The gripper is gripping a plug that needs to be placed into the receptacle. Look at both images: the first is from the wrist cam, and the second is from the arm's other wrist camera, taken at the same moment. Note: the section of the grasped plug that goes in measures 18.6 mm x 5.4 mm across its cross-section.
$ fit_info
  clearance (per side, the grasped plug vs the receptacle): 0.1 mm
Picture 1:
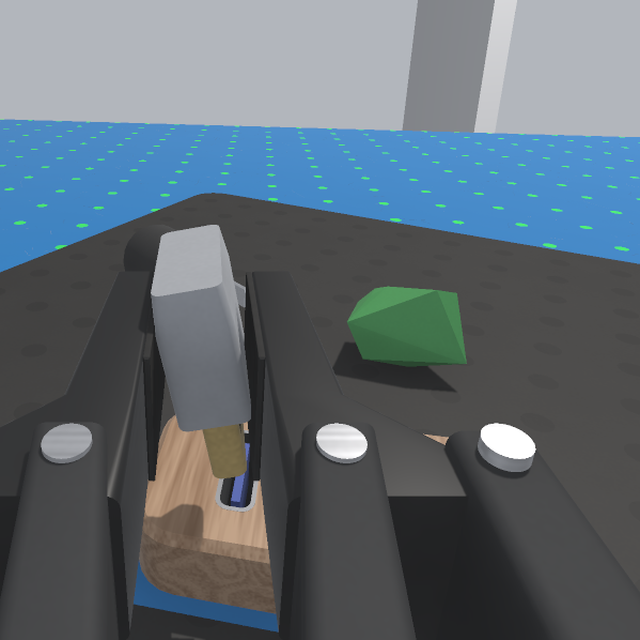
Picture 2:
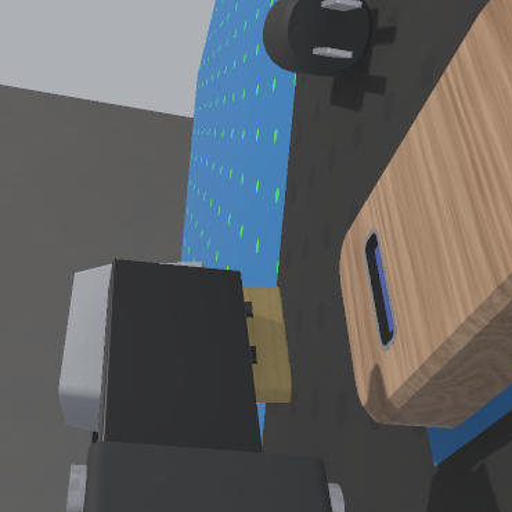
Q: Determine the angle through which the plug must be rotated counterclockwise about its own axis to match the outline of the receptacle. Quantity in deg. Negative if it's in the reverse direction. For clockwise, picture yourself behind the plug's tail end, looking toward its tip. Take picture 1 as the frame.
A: -11.1
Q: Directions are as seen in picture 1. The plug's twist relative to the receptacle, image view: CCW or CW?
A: CCW
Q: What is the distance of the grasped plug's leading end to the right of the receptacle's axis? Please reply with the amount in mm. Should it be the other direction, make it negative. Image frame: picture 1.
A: -2
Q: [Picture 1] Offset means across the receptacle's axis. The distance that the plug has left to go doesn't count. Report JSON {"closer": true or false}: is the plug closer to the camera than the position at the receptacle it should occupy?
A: {"closer": true}
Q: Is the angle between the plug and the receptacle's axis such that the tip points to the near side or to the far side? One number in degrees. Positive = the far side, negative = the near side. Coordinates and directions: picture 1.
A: -0.9
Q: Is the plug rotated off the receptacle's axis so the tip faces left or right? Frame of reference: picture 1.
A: right
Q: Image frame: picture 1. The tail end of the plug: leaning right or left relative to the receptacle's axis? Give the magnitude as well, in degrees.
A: 10.9 degrees left
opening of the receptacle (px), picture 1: [241, 467]
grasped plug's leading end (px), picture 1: [228, 436]
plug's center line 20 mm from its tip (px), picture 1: [205, 334]
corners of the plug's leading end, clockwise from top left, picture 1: [211, 403], [241, 398], [248, 476], [212, 481]
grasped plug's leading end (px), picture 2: [284, 341]
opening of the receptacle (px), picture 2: [379, 287]
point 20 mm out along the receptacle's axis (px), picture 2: [260, 277]
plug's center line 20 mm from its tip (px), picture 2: [156, 343]
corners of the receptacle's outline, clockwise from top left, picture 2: [375, 229], [395, 334], [382, 349], [364, 245]
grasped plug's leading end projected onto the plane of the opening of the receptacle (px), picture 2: [387, 349]
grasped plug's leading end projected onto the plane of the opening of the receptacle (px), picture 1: [227, 509]
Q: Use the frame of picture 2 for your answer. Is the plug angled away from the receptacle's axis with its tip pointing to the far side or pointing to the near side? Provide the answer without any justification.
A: near side
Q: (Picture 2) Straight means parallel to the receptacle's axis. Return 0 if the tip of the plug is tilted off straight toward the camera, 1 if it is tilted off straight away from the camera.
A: 0
